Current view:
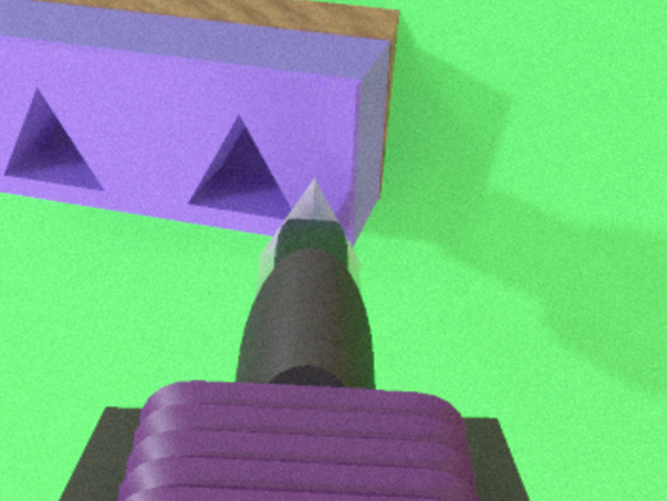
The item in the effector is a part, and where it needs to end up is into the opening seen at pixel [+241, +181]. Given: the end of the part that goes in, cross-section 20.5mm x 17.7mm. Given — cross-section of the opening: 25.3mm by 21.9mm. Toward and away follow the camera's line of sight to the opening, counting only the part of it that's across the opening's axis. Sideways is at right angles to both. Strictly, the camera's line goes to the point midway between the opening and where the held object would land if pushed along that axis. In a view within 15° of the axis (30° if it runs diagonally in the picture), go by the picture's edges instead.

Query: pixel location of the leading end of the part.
[311, 229]

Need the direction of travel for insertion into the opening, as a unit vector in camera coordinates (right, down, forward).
[0.26, -0.57, 0.78]

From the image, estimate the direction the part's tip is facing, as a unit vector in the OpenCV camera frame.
[0.00, -0.60, 0.80]

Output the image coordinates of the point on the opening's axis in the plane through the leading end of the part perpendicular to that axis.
[229, 195]

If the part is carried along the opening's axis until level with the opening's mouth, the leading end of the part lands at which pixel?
[320, 214]

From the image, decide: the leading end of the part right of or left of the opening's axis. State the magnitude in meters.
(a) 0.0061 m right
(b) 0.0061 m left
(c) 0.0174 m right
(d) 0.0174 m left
c

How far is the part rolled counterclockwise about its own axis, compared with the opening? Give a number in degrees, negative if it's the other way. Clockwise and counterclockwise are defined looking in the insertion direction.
-2

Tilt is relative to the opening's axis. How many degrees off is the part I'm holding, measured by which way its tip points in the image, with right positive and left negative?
-13°

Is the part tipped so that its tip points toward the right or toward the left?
Its tip points toward the left.
